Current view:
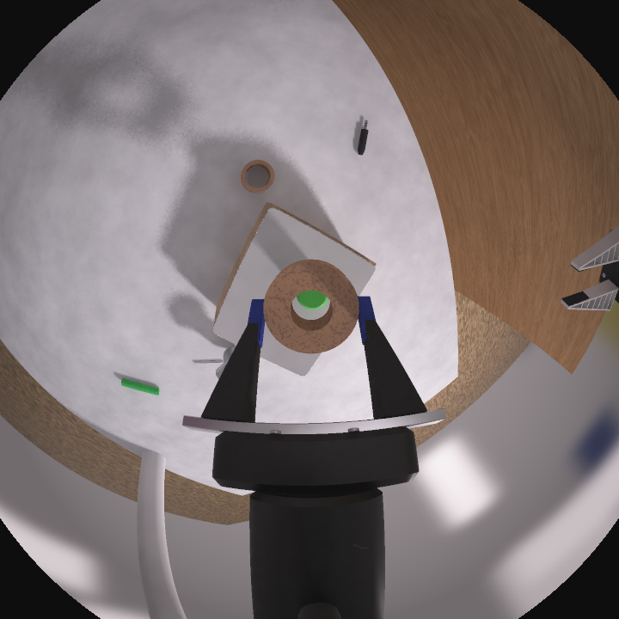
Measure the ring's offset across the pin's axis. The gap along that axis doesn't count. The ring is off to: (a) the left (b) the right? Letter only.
a
